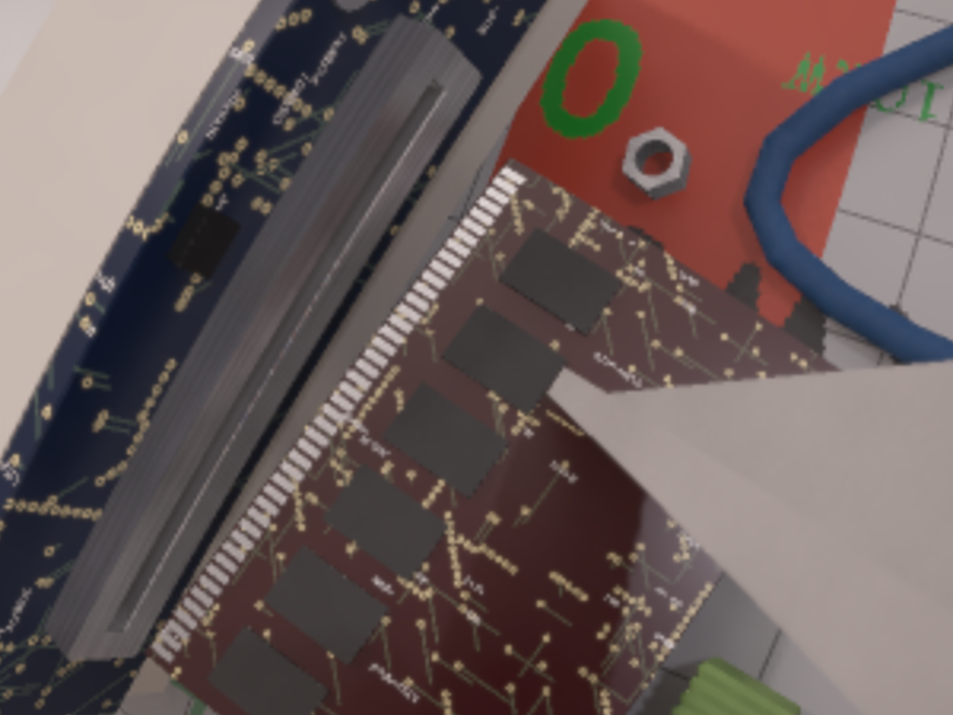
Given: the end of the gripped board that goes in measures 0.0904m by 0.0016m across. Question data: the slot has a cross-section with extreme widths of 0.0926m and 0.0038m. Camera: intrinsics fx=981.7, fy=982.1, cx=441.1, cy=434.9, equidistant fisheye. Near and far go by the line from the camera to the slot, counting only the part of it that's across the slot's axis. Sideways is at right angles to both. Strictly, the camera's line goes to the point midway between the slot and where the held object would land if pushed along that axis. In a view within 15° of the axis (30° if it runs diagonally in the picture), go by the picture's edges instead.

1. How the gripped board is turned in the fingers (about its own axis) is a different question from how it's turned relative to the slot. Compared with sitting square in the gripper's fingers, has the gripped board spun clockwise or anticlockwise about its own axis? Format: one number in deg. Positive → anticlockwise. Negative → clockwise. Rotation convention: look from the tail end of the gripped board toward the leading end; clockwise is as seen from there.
-13
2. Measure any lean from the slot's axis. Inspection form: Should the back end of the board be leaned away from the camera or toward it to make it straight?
The back end should be leaned 15° toward the camera.
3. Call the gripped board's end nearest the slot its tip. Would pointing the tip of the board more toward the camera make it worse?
Yes
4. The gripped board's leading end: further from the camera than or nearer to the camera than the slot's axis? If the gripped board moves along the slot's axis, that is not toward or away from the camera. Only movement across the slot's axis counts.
further
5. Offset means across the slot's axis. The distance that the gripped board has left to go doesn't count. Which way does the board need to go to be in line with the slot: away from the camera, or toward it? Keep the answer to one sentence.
It needs to go toward the camera.
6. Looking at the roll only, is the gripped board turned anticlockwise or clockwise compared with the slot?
clockwise
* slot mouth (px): [263, 369]
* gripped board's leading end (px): [328, 399]
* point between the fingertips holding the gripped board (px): [470, 603]
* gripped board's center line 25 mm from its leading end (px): [470, 500]
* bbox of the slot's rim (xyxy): [108, 81, 444, 629]
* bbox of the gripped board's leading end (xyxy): [152, 167, 501, 641]
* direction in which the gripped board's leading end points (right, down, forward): [-0.80, -0.56, 0.20]
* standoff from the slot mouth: 6.9 mm
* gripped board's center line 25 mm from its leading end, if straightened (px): [456, 497]
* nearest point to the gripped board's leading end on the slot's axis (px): [295, 394]
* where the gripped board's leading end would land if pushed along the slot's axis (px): [296, 375]
